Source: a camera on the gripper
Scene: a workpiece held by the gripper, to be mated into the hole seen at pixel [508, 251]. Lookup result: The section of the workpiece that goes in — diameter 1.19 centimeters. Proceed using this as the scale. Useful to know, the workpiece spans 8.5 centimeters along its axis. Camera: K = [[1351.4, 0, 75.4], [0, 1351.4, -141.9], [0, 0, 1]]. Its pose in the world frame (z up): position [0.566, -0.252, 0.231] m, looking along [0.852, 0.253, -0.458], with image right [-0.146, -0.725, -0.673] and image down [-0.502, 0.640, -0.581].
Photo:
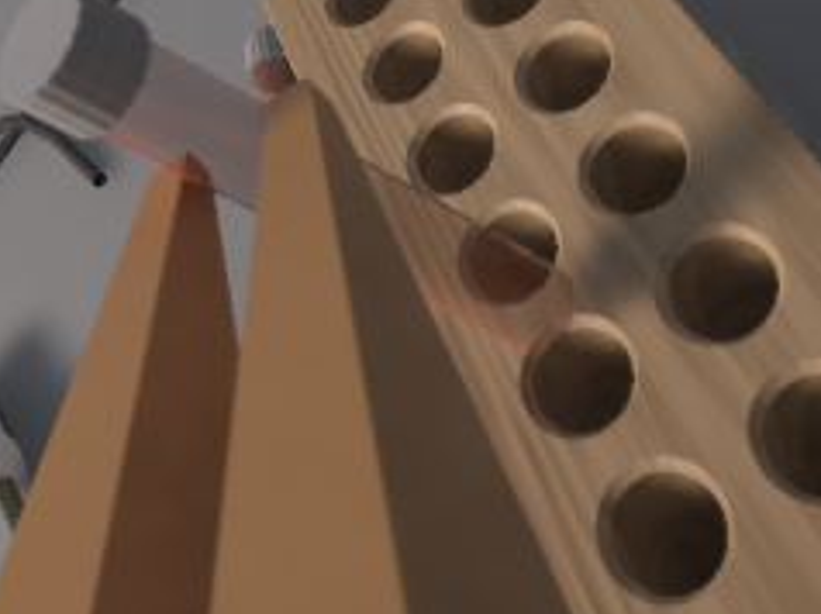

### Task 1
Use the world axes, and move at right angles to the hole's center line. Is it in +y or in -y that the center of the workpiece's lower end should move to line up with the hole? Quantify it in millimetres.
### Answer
+y, 1.4 mm
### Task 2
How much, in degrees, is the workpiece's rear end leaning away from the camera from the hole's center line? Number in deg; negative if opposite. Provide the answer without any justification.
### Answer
3.1
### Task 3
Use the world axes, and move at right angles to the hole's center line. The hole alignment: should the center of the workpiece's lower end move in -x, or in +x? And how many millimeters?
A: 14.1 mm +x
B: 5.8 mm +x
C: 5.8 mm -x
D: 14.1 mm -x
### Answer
A
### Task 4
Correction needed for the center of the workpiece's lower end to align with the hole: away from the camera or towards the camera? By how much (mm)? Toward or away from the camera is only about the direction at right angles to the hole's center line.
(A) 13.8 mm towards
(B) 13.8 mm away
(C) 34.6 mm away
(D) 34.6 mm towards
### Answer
B
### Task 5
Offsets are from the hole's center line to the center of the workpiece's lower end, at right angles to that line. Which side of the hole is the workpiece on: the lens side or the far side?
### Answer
the lens side
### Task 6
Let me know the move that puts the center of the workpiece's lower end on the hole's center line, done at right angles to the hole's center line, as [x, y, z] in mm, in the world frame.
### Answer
[14.1, 1.4, 0.0]
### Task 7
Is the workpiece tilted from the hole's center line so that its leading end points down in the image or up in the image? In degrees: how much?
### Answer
up, 8.5°
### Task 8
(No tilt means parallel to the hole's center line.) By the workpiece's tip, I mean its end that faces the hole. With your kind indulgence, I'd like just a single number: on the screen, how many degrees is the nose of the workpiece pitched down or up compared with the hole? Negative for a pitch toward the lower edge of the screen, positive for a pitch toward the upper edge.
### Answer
+8.5°
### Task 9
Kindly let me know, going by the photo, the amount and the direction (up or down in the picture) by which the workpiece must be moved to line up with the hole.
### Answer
Up, 3.1 mm
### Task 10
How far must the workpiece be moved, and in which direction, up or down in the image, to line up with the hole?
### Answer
3.1 mm up
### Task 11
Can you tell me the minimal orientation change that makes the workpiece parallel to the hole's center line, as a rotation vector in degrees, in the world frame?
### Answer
[9, 0, 0]
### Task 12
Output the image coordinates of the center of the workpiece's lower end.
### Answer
[540, 307]
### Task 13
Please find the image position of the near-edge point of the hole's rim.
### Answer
[541, 278]
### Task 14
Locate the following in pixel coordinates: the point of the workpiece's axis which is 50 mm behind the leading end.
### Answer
[272, 164]
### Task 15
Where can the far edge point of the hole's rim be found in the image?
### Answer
[477, 226]
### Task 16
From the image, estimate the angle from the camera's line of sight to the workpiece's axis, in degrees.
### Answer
41.2°
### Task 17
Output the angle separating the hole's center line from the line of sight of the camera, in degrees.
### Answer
39.4°
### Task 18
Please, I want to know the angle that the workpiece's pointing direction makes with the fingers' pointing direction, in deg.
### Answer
78.2°
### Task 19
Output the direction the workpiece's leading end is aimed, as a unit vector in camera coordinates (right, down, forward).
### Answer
[0.78, 0.48, 0.41]
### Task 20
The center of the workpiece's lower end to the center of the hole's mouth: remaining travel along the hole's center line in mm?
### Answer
5.1 mm
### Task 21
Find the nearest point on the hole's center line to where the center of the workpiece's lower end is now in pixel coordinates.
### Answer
[489, 235]
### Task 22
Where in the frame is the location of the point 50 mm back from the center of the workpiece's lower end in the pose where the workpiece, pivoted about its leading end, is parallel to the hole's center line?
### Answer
[320, 124]
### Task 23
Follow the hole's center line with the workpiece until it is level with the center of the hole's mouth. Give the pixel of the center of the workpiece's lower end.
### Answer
[559, 324]
